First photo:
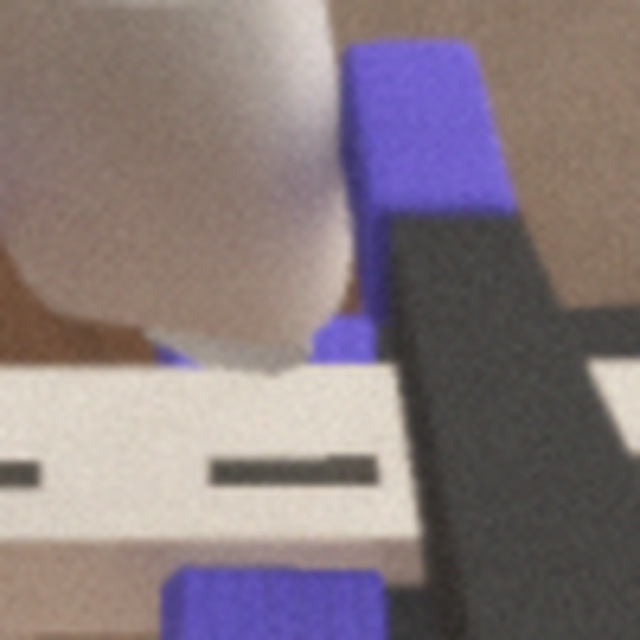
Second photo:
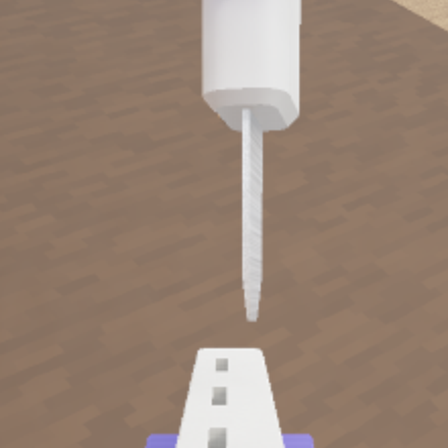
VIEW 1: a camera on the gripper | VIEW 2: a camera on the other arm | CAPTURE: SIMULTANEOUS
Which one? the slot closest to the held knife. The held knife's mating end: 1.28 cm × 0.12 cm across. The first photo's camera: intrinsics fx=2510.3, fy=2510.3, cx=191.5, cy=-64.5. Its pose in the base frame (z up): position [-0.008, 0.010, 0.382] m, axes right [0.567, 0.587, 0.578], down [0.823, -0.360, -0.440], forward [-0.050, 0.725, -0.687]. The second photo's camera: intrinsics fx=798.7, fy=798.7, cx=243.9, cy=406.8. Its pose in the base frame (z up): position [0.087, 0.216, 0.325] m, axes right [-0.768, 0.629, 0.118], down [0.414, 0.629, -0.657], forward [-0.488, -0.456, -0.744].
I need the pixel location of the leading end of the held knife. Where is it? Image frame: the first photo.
(238, 368)
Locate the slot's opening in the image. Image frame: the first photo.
(294, 471)
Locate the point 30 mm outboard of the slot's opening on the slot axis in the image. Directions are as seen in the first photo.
(315, 378)
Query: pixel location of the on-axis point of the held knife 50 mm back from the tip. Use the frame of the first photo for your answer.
(161, 158)
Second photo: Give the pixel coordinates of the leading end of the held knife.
(252, 321)
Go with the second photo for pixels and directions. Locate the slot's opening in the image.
(219, 395)
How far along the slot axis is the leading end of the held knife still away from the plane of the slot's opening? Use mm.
12.1 mm
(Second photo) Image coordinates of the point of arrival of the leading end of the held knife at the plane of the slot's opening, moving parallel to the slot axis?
(251, 389)
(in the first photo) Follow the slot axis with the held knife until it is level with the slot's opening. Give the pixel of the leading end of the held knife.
(234, 405)
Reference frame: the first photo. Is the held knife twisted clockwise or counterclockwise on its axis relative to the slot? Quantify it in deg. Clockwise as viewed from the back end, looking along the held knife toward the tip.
Clockwise, 12 degrees
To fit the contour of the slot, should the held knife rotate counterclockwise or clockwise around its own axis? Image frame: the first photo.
Counterclockwise
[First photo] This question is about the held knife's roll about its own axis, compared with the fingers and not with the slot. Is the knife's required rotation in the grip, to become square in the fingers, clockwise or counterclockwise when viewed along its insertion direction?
Counterclockwise
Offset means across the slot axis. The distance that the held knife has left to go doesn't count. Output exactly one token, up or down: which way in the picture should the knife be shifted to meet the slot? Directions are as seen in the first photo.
down
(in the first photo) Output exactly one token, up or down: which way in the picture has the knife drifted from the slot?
up
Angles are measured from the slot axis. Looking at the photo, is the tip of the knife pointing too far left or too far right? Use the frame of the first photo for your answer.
It's pointing too far right.
